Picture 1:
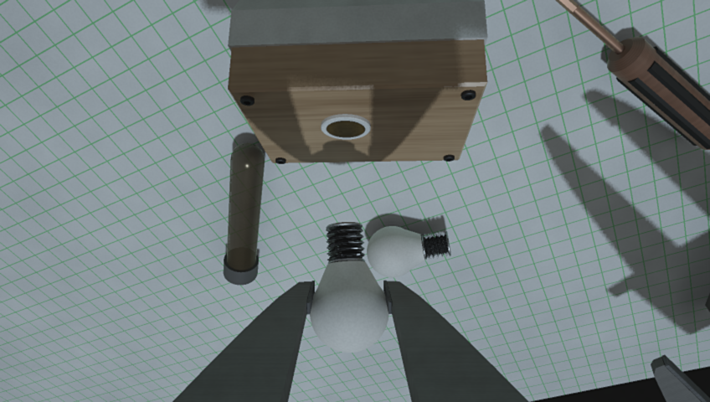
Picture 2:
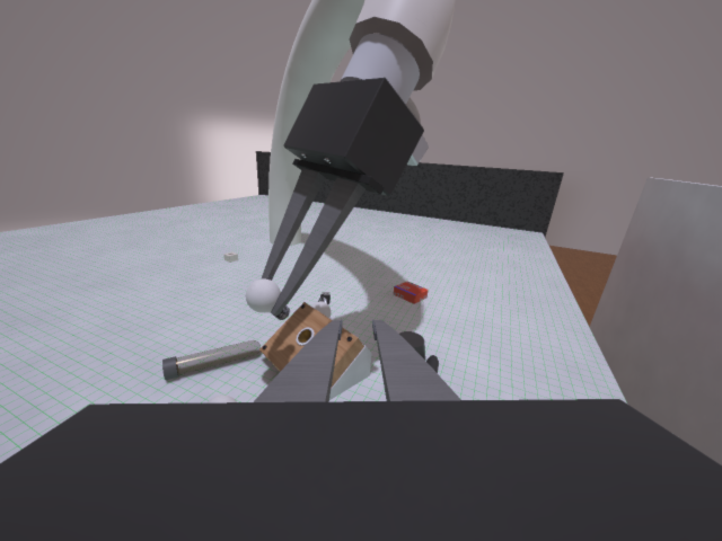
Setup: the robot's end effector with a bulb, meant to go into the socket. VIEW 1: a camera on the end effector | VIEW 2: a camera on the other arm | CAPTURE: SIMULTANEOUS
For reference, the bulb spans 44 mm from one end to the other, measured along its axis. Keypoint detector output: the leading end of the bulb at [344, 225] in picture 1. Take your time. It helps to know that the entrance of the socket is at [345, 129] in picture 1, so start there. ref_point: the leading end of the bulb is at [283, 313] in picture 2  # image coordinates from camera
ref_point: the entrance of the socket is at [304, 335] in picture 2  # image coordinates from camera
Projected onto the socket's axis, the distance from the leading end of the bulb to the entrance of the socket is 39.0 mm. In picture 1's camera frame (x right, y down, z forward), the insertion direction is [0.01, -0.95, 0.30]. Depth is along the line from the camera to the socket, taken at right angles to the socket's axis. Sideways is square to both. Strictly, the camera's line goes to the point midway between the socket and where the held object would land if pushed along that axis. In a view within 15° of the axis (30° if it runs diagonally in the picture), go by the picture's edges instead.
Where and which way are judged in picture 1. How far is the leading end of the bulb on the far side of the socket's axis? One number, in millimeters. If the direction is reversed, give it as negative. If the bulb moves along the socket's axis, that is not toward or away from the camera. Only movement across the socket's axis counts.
-0.8

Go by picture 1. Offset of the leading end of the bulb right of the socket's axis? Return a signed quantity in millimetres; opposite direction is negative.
0.0

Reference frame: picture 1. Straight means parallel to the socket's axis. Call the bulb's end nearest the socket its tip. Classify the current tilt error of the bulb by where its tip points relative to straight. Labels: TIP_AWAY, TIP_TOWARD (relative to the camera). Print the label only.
TIP_TOWARD

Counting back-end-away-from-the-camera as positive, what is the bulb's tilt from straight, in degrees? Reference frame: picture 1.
2.5 degrees
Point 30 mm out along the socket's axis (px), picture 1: [344, 202]
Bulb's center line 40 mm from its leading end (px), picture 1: [351, 338]
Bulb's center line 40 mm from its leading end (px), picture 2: [256, 289]
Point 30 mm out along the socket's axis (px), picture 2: [288, 319]
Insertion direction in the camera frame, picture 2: [0.37, 0.64, 0.67]
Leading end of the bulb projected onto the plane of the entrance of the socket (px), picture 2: [305, 335]
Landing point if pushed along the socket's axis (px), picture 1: [345, 128]
